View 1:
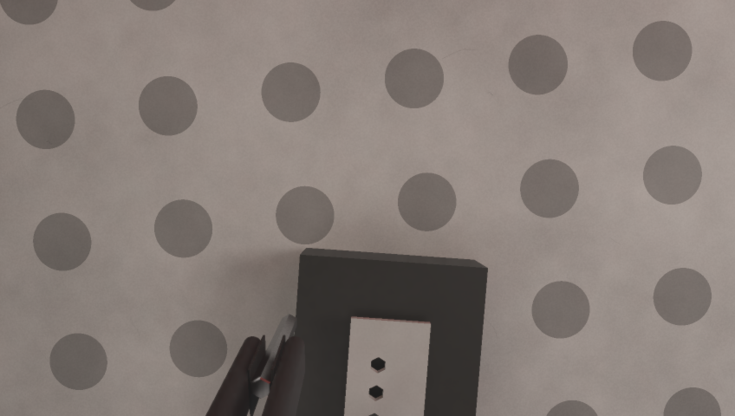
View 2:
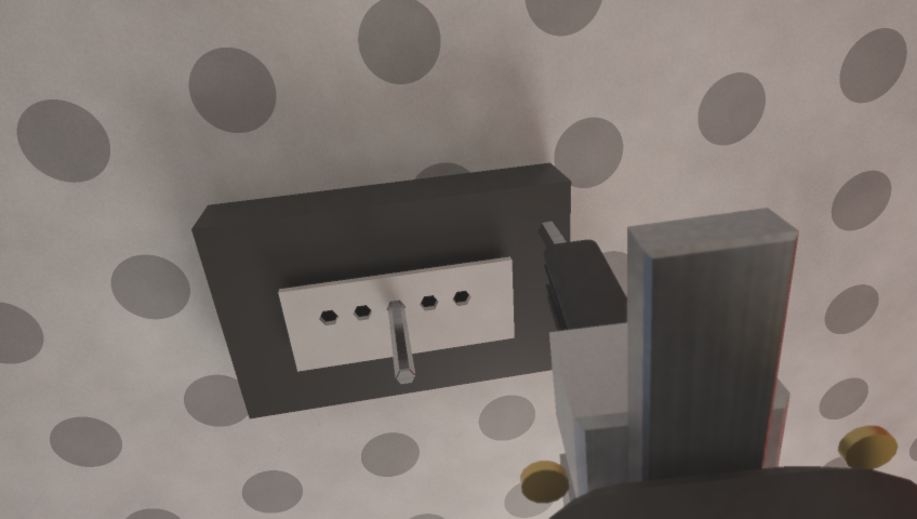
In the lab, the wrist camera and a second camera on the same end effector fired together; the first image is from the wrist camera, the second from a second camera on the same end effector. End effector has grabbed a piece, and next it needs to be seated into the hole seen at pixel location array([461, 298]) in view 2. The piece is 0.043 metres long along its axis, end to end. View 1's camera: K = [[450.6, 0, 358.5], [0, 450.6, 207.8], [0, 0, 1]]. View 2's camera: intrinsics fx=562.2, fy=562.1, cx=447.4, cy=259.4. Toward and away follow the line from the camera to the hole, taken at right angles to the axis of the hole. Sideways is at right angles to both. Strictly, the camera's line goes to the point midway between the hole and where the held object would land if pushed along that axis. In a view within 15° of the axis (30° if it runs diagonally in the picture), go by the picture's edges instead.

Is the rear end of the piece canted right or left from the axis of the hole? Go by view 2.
left

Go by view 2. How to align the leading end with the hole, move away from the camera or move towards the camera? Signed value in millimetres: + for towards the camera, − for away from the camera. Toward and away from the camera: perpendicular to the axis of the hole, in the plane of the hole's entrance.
-21
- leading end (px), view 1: [289, 321]
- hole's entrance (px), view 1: [378, 365]
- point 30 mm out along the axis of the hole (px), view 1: [381, 402]
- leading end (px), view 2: [547, 229]
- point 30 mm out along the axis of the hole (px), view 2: [480, 350]
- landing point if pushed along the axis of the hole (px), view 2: [523, 200]
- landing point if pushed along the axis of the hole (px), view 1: [299, 303]

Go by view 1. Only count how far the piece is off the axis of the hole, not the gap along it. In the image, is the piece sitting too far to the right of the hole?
No
